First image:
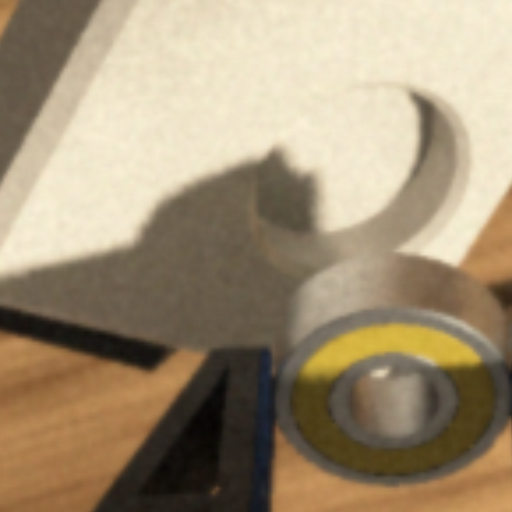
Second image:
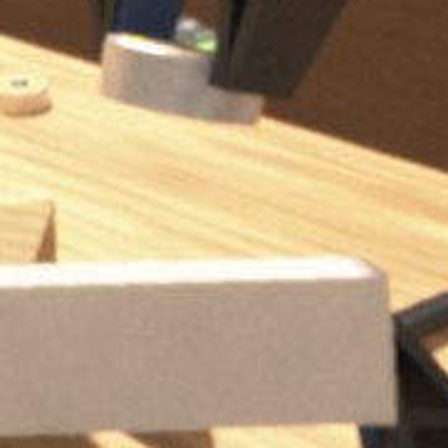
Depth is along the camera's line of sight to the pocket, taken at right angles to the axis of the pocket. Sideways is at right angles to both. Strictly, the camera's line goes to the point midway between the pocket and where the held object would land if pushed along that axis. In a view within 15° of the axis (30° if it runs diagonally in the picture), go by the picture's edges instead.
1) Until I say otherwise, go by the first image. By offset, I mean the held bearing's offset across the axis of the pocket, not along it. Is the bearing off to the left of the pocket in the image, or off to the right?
It's off to the left.
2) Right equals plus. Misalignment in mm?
-5.0 mm
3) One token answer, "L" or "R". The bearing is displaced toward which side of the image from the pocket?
L
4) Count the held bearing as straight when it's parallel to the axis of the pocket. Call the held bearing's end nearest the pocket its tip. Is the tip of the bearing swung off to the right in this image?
Yes.
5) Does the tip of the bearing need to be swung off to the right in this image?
No.
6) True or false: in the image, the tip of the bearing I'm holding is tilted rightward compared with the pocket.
True
